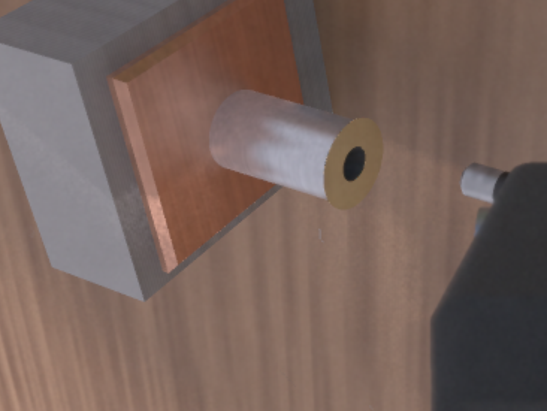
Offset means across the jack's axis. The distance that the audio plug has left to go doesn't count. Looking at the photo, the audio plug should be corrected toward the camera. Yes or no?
Yes
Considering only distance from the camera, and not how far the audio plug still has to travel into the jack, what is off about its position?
It is too far from the camera
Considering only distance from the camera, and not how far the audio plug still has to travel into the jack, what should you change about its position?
Move it closer to the camera
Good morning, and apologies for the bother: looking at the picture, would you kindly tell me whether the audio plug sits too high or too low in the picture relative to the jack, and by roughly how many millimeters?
Too high, by 1.9 mm
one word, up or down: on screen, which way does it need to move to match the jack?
down
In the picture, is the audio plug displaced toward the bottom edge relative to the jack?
No
